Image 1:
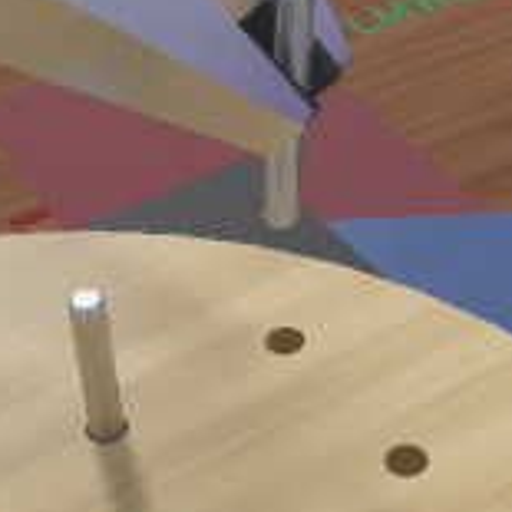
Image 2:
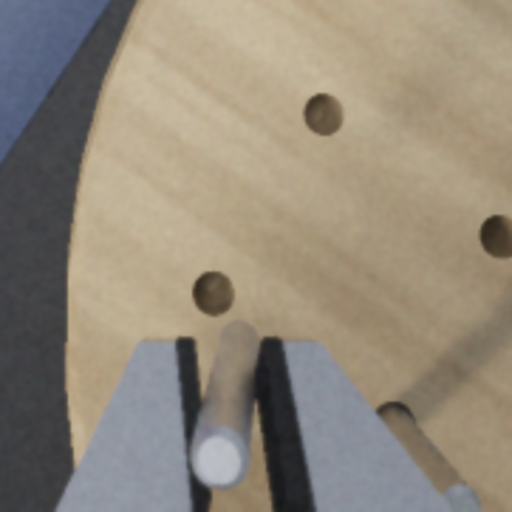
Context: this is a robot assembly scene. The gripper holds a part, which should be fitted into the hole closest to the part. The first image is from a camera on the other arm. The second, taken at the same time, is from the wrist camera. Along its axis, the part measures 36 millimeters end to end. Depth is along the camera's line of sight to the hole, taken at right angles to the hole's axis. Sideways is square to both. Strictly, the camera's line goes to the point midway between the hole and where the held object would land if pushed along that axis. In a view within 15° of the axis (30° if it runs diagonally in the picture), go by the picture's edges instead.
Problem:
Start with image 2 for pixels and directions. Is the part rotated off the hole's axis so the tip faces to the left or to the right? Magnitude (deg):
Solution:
Right, 9.9 degrees
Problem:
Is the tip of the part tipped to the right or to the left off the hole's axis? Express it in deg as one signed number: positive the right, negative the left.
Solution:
9.9
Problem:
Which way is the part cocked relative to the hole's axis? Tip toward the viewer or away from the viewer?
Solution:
Away
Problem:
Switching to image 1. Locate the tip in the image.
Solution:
(280, 222)
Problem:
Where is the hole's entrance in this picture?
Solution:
(284, 340)
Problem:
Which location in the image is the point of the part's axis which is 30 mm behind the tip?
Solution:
(295, 17)
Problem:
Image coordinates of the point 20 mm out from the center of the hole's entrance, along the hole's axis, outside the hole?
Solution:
(277, 234)
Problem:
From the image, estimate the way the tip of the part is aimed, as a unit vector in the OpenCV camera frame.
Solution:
[-0.08, 0.89, 0.45]
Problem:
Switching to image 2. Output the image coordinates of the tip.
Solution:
(240, 340)
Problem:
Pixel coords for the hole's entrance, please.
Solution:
(213, 293)
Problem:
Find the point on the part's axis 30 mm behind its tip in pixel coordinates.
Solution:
(223, 435)
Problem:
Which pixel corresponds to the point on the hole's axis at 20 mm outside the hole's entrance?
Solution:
(237, 339)
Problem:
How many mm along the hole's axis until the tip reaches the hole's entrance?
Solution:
22.2 mm
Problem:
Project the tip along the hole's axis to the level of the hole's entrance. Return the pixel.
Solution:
(213, 289)
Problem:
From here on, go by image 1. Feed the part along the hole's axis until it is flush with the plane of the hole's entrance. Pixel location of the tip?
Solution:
(288, 341)
